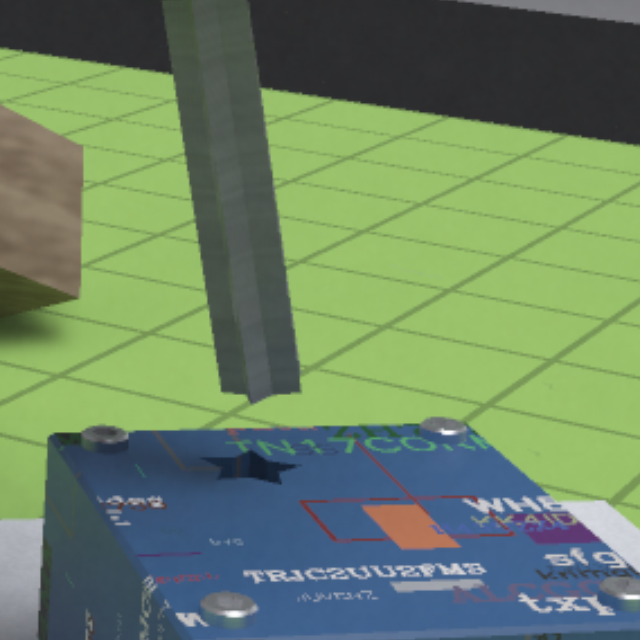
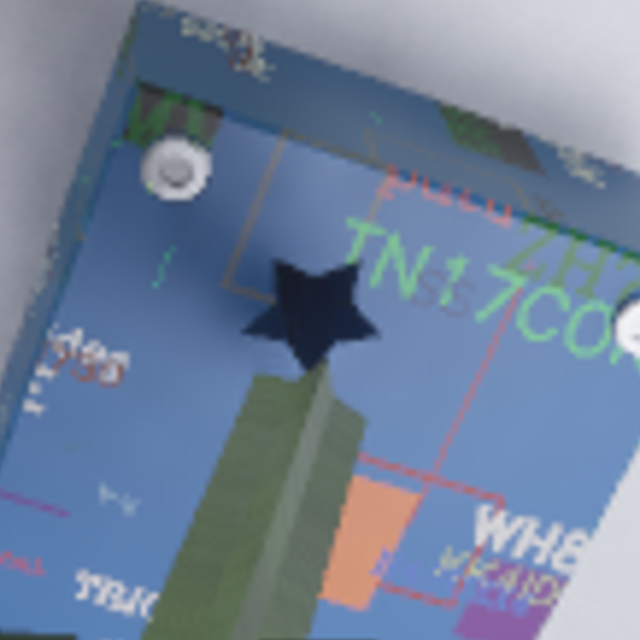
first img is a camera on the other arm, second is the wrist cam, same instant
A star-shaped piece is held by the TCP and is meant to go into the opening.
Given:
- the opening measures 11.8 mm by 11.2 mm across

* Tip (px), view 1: (265, 387)
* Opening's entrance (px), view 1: (250, 467)
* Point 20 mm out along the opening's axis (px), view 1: (262, 299)
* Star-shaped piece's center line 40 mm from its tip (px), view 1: (215, 43)
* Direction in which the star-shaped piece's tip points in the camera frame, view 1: [0.17, 0.94, 0.31]
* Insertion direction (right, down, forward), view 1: [-0.04, 0.97, 0.26]
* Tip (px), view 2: (305, 411)
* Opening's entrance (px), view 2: (313, 313)
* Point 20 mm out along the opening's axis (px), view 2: (334, 428)
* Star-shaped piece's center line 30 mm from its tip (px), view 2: (237, 603)
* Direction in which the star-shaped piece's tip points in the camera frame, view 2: [0.22, -0.29, 0.93]
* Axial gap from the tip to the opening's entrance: 10.8 mm
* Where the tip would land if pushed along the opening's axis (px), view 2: (295, 351)
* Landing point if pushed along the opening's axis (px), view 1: (258, 478)
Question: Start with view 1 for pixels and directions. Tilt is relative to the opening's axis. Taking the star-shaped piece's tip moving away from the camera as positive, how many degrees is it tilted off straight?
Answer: 5°
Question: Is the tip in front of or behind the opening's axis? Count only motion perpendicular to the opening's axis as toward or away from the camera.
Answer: In front
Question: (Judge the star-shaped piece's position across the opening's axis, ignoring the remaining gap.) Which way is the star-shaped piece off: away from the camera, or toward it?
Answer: toward
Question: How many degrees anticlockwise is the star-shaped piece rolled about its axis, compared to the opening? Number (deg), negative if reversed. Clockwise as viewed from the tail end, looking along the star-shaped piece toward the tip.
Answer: 19
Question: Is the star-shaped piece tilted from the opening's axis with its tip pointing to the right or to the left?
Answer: Right
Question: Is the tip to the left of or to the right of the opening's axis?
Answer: Right
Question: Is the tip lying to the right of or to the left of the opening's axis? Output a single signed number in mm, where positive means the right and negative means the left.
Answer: 1.0
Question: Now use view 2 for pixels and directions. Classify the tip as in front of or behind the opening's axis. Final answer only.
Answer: Behind
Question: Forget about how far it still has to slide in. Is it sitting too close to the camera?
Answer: No
